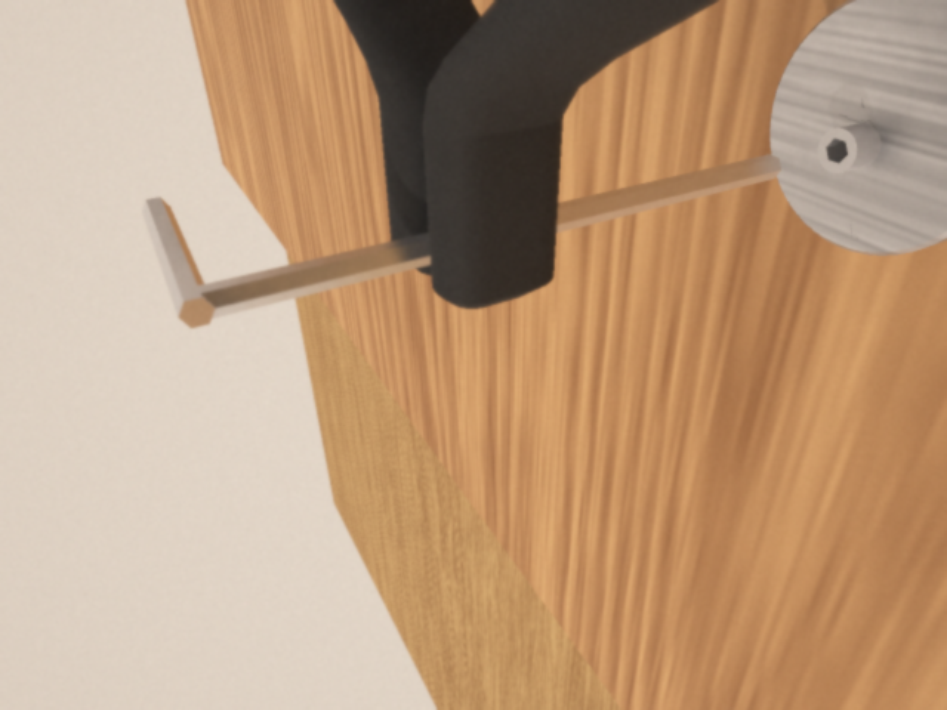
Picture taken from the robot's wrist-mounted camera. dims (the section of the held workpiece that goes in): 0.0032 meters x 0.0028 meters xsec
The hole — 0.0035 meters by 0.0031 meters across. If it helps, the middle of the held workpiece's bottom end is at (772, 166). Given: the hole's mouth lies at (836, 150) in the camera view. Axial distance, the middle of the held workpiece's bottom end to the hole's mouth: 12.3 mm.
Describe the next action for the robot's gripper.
It's lined up and straight, so guide it straight in.
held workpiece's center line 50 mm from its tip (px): (423, 250)
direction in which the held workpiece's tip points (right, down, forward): [0.88, -0.28, 0.38]
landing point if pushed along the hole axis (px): (836, 150)
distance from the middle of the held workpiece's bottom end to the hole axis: 0.0 mm
